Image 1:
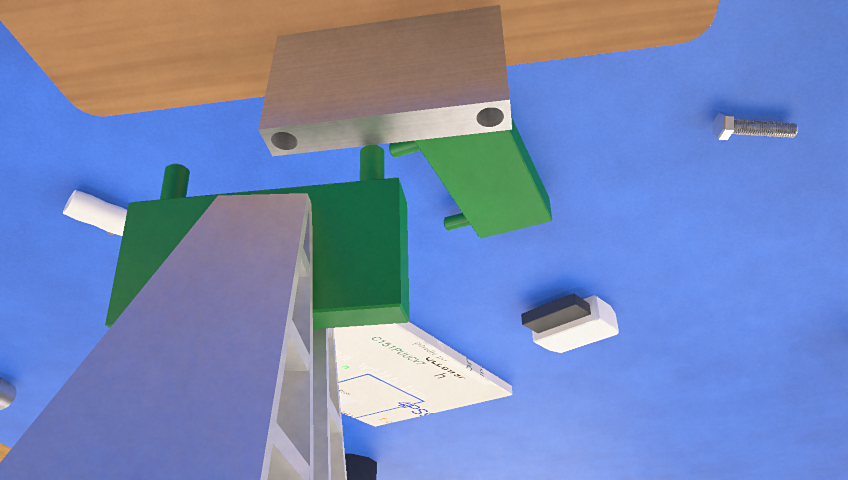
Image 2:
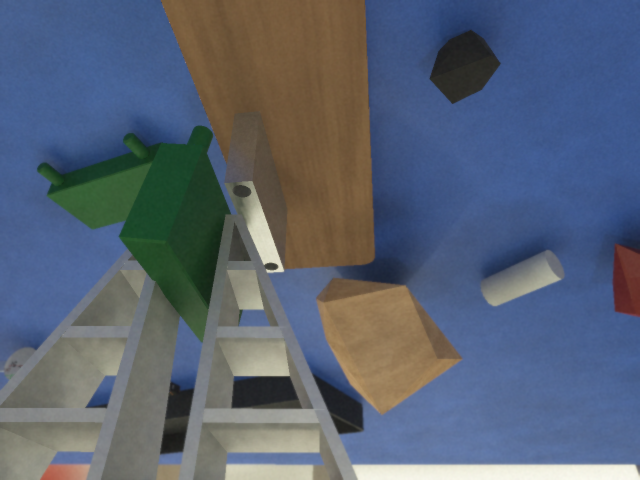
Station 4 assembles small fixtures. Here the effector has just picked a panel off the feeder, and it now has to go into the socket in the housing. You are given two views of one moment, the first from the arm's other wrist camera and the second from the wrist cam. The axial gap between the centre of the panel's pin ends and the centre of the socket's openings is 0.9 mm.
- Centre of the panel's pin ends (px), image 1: [273, 158]
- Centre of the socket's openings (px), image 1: [384, 129]
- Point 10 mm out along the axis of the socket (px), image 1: [382, 171]
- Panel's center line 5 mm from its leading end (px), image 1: [271, 181]
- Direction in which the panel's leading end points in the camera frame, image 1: [-0.03, -0.90, 0.43]
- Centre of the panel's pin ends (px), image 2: [225, 186]
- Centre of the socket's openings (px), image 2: [258, 233]
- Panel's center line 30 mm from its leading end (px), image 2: [190, 290]
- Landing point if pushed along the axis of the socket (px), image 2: [225, 184]
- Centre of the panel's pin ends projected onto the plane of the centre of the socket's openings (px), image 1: [274, 155]
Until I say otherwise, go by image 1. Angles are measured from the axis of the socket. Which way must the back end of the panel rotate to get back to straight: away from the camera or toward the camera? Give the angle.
Toward the camera, 8°
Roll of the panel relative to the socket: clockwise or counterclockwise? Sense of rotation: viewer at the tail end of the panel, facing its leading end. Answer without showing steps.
Clockwise
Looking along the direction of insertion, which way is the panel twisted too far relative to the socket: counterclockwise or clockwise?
clockwise
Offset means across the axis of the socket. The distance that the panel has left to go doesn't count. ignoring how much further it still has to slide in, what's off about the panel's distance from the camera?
it's too far
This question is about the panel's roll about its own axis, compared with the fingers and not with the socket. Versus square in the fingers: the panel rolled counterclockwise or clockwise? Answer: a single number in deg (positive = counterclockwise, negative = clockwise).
5
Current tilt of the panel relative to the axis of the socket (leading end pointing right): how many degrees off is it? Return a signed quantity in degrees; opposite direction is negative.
-4
